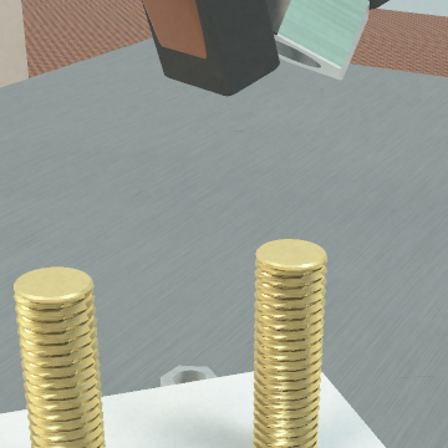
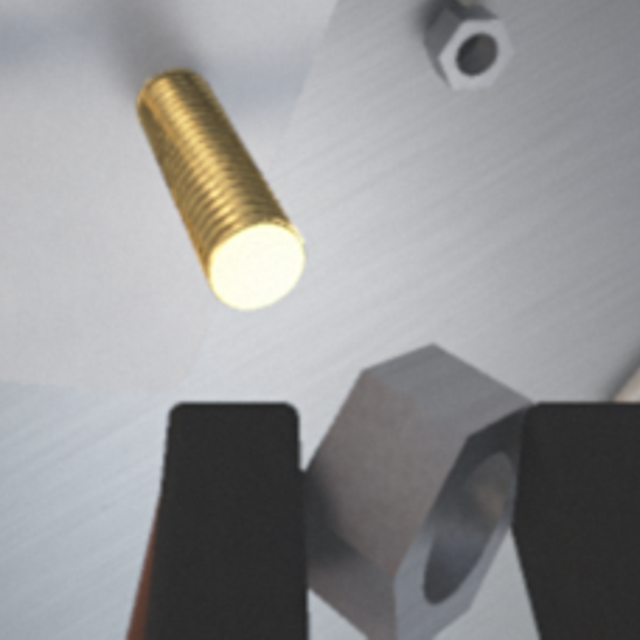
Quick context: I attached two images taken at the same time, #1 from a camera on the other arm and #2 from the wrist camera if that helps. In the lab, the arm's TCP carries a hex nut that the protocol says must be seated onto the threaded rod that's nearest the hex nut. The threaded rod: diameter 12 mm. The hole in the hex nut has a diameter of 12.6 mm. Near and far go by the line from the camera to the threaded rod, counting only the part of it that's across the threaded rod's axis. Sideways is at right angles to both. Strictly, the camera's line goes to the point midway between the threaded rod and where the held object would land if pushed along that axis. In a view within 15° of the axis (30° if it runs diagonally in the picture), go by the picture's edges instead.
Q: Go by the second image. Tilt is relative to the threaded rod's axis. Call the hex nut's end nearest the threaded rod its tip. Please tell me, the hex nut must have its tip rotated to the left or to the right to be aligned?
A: To the right.
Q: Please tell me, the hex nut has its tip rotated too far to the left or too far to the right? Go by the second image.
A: Too far to the left.
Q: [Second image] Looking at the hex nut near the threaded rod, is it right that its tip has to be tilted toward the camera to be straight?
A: No
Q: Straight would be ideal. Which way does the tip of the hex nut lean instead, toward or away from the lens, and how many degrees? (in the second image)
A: Toward the lens, 13°
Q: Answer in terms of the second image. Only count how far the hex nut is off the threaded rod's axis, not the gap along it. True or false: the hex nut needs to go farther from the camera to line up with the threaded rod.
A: True
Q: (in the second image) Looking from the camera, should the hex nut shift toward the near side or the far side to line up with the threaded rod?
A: Far side
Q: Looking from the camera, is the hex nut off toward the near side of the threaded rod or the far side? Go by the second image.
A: Near side
